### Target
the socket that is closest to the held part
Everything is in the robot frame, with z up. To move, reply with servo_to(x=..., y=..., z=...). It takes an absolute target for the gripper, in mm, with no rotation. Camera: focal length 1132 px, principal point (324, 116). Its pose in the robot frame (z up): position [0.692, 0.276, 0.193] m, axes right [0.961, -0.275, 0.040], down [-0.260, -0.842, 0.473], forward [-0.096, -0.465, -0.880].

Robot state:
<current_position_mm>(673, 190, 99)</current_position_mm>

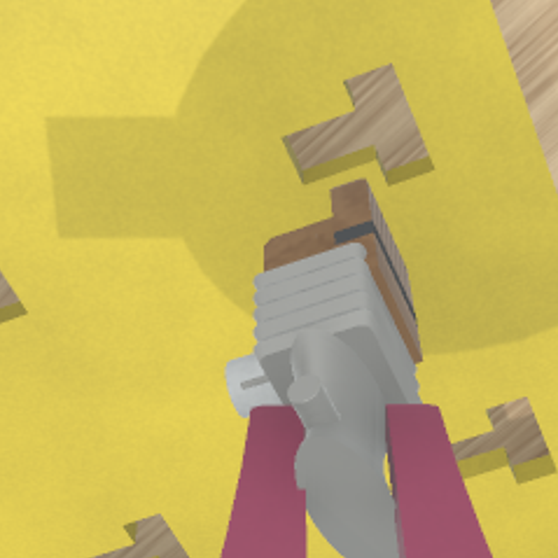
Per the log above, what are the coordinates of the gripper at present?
(673, 190, 99)

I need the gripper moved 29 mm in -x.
servo_to(x=644, y=190, z=99)
